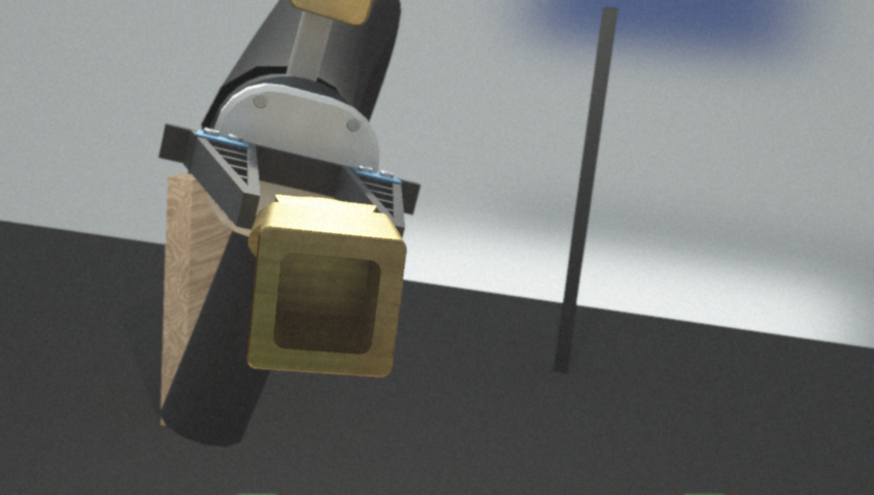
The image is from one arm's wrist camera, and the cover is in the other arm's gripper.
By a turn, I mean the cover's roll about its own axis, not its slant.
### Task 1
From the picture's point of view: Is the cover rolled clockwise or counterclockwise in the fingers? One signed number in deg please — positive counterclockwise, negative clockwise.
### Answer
7
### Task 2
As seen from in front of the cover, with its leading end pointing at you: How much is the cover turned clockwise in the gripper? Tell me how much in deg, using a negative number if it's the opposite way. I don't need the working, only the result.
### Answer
-7
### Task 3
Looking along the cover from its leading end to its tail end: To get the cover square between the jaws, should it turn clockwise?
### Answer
Yes
